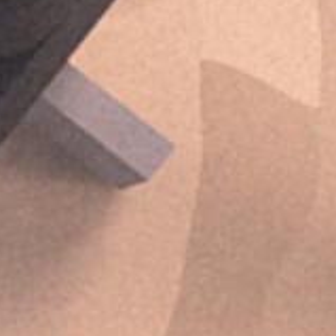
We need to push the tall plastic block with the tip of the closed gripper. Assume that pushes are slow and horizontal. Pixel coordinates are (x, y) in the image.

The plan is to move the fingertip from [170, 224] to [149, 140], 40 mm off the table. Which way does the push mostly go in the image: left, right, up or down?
up

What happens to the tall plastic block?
It slides, and turns counterclockwise by about 20° (seen from above).
